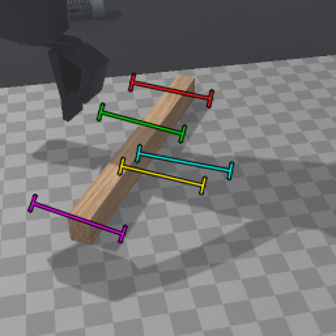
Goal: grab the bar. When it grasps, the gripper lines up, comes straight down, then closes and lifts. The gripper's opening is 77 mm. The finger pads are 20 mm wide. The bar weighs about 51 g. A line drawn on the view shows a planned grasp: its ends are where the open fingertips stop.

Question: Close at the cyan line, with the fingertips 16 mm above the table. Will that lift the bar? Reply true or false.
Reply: false
